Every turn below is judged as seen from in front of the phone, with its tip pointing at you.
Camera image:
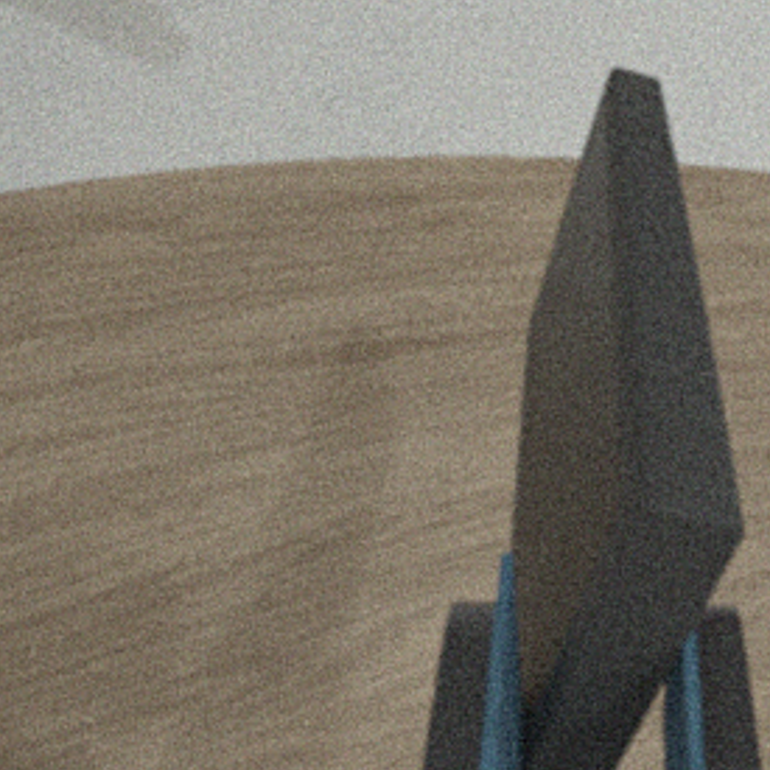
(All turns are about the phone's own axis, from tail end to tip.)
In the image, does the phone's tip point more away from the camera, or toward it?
away
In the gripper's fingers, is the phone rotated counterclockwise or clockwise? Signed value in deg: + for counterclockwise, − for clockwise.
16
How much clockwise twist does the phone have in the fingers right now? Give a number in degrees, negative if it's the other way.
-16
